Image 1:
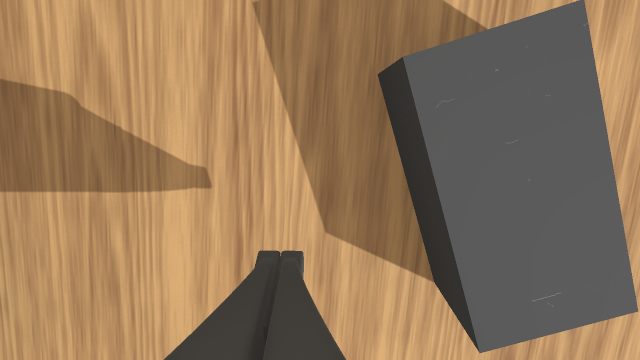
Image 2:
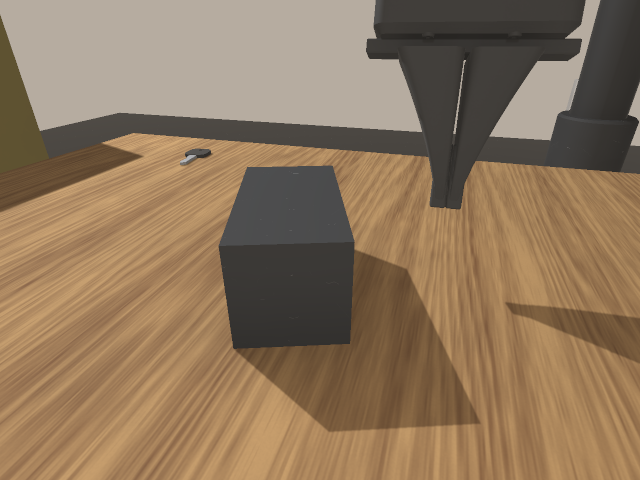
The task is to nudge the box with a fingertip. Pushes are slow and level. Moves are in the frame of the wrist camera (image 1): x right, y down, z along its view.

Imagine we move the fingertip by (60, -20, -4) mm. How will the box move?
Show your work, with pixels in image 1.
The push goes from (281, 259) to (475, 198).
In image 1, it goes mostly right.
The center of mass is at (490, 176). Projected to the push's height, it's at (512, 185).
The push's line passes through the center of mass.
Pushing right, through the center of mass, slides it with almost no turn.
Answer: It slides along with almost no turn.
